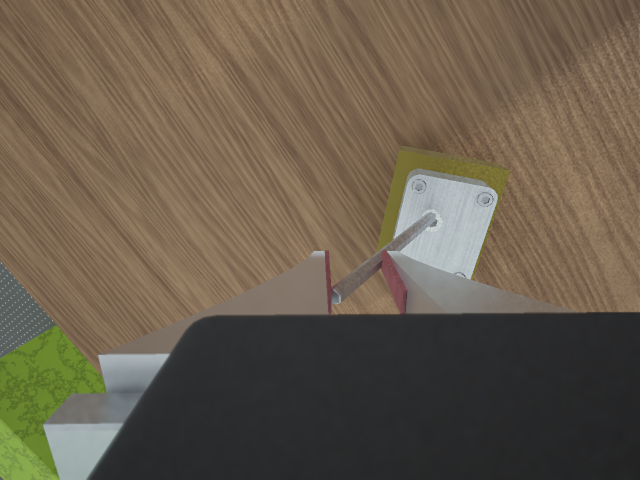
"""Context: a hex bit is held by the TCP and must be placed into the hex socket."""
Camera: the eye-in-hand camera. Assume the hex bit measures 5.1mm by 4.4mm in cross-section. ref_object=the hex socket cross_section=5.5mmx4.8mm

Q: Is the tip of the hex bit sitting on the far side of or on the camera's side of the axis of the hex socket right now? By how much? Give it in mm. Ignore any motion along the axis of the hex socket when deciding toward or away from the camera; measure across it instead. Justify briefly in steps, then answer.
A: Tip at [431, 216], hex socket at [431, 222]
Gap along the axis ≈ 3.5 mm
Pushed straight in, it lands at [430, 214]
Its miss has a component of 7.4 px towards the camera
Scale that way ≈ 2.06 px/mm
Offset = 7.4 / 2.06 = 3.6 mm
So: camera's side, 3.6 mm

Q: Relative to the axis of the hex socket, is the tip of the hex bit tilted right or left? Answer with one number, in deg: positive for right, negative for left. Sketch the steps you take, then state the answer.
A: Tip at [431, 216]
50 mm back along its center line: [383, 256]
If it were straight, that would be at [440, 257]
The difference has a component of 55.9 px left
At about 3.05 px/mm, that's 55.9 / 3.05 = 18.3 mm
Its rear end leans asin(18.3 / 50) = 21° that way, so its tip points right
So: 21

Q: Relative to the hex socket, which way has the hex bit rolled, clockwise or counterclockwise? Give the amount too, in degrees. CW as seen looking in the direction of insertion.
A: counterclockwise, 9°

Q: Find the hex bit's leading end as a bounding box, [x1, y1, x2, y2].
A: [426, 211, 436, 222]

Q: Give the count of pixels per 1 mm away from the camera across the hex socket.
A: 2.0

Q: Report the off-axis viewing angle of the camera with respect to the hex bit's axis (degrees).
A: 24°

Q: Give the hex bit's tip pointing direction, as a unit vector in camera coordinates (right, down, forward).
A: [0.55, -0.32, 0.77]
